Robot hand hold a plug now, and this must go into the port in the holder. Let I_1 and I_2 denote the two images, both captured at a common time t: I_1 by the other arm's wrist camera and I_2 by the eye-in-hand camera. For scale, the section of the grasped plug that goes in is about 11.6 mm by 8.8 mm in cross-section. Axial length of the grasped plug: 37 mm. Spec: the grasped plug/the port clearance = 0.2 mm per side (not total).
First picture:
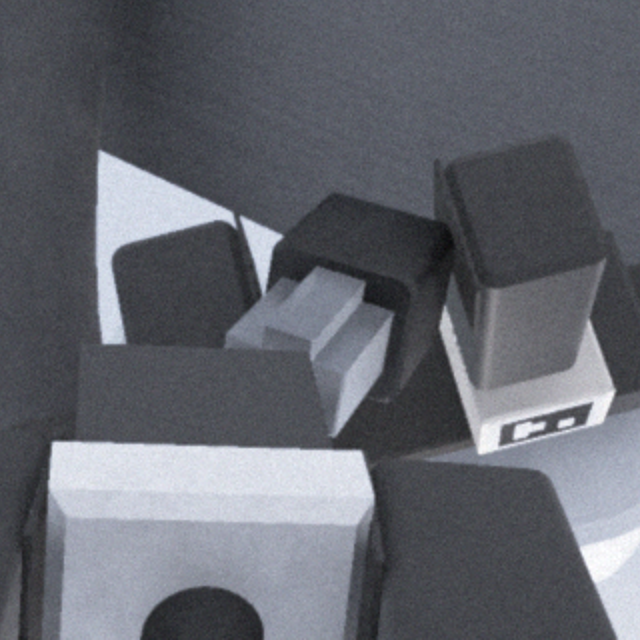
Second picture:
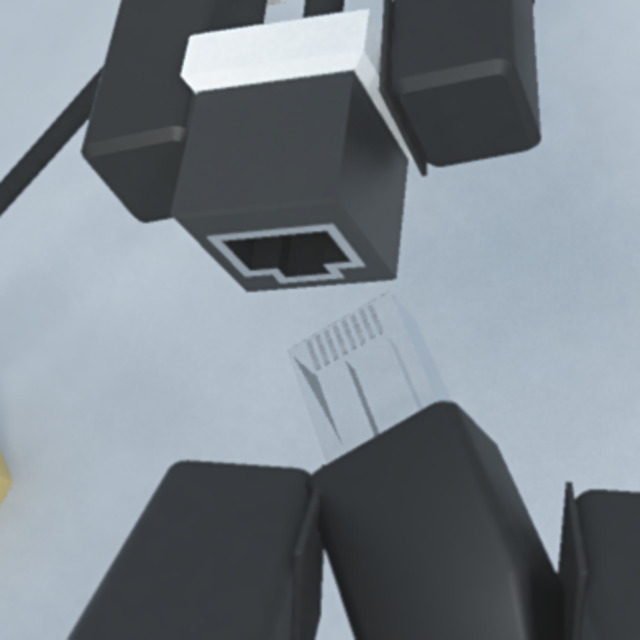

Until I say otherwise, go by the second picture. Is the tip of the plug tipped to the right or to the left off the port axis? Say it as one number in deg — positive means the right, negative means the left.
-23.1

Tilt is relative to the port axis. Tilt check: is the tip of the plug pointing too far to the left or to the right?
left

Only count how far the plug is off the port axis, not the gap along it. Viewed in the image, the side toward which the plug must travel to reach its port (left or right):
Left

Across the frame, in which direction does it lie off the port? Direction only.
right

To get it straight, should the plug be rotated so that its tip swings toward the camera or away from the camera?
Toward the camera

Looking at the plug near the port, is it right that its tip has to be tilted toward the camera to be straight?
Yes

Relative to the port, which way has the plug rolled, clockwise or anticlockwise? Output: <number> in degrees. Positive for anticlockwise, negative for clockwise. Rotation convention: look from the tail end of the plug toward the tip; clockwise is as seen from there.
3.7

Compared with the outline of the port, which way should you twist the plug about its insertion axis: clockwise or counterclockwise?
Twist it clockwise.

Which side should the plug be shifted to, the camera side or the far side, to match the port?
The far side, 4 mm.

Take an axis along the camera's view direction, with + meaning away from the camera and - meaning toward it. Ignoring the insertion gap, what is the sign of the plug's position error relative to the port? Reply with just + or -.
-
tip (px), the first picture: [279, 385]
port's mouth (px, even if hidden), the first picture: [187, 440]
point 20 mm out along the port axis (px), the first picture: [179, 326]
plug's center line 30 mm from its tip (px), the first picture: [377, 271]
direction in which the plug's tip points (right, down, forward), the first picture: [-0.39, 0.21, -0.90]
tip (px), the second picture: [351, 333]
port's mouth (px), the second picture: [287, 251]
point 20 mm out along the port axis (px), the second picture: [258, 433]
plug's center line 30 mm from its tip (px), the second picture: [463, 613]
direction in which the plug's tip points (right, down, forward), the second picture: [-0.37, -0.69, 0.62]
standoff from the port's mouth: 10 mm
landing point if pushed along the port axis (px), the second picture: [362, 242]
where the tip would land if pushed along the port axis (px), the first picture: [292, 448]

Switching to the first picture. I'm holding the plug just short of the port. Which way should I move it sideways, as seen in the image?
Left.
